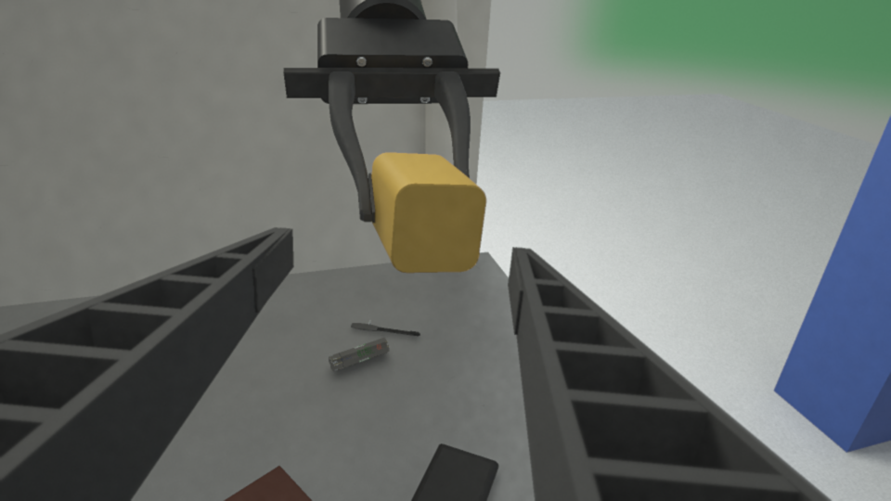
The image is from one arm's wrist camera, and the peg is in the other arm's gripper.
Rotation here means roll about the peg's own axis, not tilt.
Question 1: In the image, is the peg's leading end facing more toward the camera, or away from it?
Toward

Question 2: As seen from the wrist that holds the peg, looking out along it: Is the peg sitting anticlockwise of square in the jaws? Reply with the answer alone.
Yes
